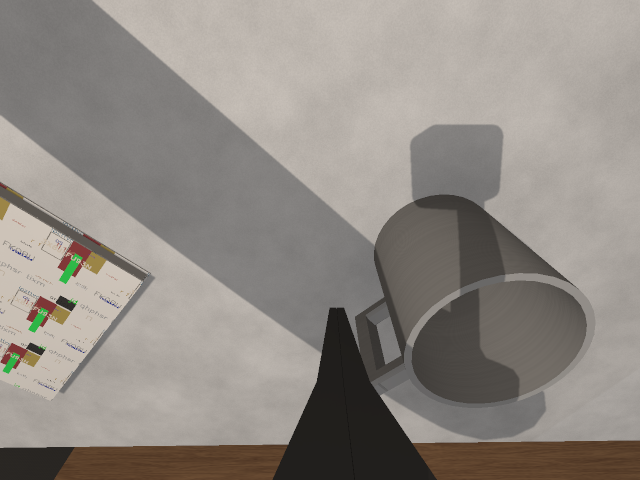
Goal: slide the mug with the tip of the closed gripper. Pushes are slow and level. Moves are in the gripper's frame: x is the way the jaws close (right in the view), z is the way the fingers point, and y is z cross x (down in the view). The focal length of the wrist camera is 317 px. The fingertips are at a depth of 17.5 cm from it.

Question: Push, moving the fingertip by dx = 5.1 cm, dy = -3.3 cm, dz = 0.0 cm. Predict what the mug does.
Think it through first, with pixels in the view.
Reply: The push goes from [336, 314] to [440, 263].
In the view, it goes mostly right.
The center of mass is at [445, 287]. Projected to the push's height, it's at [458, 310].
The push's line passes above the center of mass.
Pushing right, above the center of mass, turns it clockwise.
Answer: It slides, and turns clockwise by about 30° (seen from above).
